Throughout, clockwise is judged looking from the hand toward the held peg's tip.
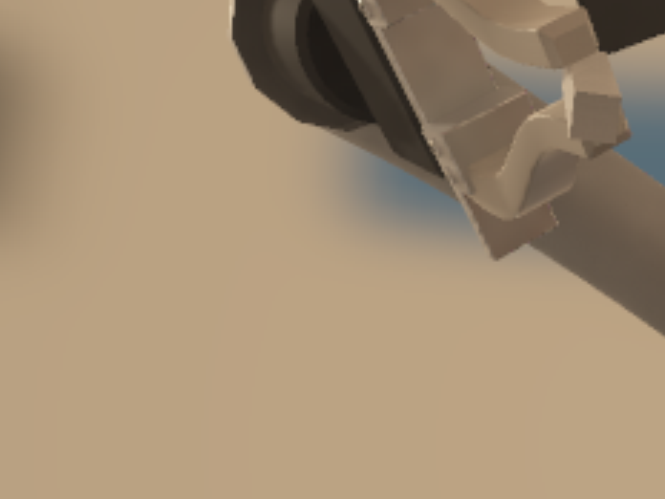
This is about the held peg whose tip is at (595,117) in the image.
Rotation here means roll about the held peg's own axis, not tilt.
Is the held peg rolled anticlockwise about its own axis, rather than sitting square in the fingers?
Yes
